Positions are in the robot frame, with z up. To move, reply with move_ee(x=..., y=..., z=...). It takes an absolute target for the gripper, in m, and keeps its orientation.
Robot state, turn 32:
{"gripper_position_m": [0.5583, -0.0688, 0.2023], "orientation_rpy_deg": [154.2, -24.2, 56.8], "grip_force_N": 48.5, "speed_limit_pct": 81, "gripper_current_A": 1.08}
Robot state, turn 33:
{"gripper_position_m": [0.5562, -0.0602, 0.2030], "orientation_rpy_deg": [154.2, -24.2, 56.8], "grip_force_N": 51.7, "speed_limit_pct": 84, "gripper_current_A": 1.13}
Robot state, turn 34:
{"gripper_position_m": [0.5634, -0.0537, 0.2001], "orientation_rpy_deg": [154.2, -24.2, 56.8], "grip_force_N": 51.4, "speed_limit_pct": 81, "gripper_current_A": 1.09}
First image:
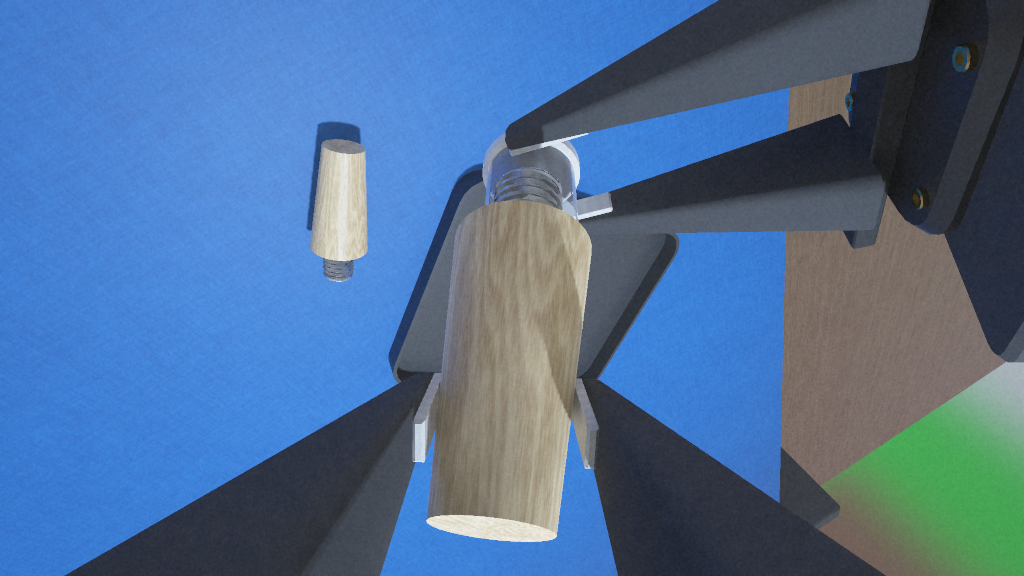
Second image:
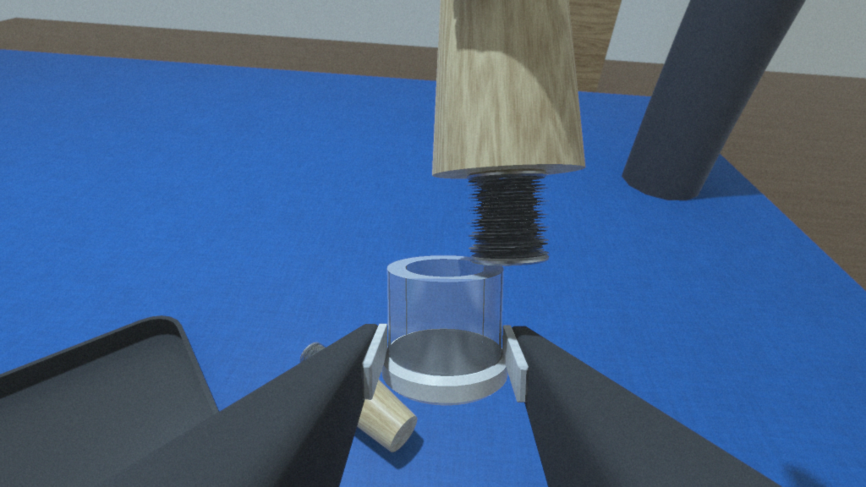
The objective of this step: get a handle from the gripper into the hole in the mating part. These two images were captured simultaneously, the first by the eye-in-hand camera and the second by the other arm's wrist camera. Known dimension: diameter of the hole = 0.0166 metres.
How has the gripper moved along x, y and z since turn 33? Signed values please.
[0.0072, 0.0065, -0.0029]

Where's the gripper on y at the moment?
-0.0537 m
